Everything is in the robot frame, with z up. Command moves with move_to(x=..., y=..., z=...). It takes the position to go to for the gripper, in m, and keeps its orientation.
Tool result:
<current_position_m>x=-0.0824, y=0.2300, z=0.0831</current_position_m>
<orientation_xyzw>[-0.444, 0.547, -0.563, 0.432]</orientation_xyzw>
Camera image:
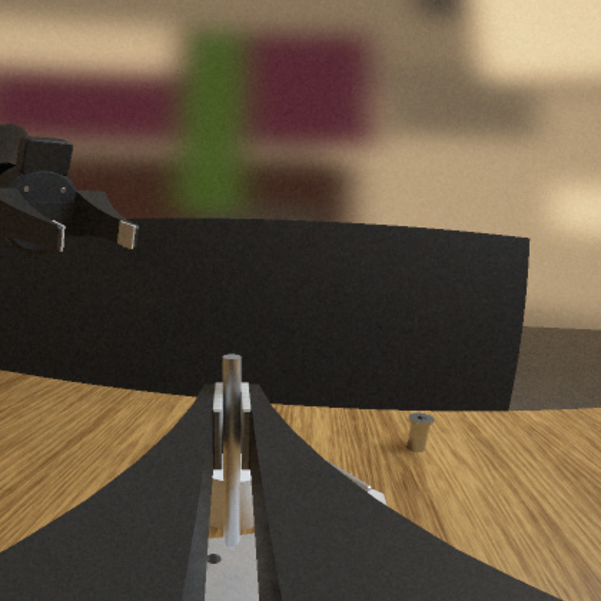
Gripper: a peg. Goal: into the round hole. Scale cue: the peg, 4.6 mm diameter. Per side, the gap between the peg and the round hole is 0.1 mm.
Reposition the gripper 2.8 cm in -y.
move_to(x=-0.0824, y=0.2020, z=0.0831)
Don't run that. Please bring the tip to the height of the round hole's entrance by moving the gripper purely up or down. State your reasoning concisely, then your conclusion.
Now at x=-0.0824, y=0.2300, z=0.0831
Move by x=0.0000, y=0.0000, z=-0.0065
x: -0.0824 + 0.0000 = -0.0824
y: 0.2300 + 0.0000 = 0.2300
z: 0.0831 - 0.0065 = 0.0766
Answer: move_to(x=-0.0824, y=0.2300, z=0.0766)
